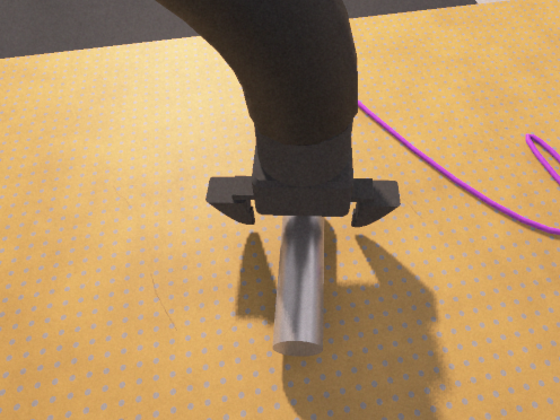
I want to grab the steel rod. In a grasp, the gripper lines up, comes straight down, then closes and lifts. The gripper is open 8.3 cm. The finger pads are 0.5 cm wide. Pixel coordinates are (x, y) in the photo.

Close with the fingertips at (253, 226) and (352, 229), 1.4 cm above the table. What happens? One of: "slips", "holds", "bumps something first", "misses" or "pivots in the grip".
pivots in the grip
